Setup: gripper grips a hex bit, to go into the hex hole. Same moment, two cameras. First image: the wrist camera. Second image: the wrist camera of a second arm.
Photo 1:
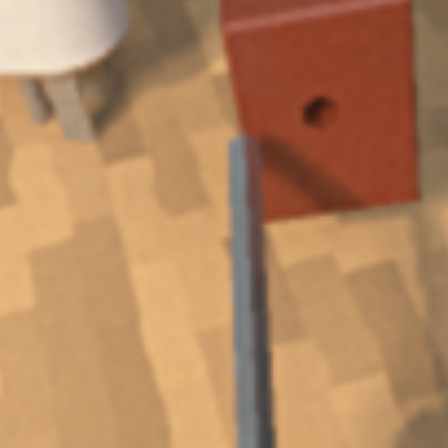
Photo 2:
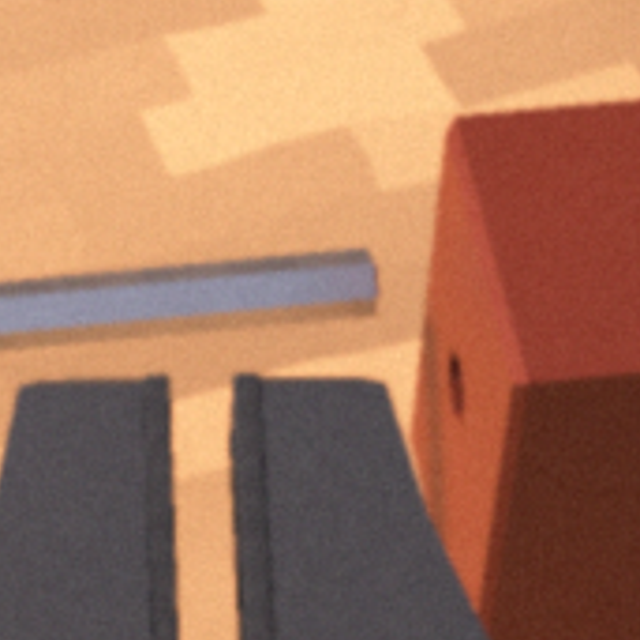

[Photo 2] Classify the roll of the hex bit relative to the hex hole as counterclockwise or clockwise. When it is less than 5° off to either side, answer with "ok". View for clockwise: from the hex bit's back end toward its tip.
clockwise
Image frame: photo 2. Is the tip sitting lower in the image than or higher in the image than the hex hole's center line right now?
higher
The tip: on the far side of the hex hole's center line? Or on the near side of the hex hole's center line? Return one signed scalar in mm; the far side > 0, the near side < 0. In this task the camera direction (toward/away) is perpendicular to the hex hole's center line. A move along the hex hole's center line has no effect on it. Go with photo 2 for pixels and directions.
+8
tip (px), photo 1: x=243, y=146
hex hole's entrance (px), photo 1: x=320, y=113
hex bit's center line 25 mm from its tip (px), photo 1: x=248, y=272
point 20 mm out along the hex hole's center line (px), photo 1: x=330, y=209
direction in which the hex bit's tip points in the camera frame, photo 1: [0.00, -0.82, 0.57]
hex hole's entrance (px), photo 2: x=456, y=386
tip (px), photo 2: x=374, y=281
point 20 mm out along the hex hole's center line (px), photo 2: x=183, y=412
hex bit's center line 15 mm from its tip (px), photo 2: x=175, y=300
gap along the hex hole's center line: 4 mm
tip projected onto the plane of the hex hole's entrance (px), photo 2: x=427, y=276
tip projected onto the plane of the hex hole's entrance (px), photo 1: x=242, y=128
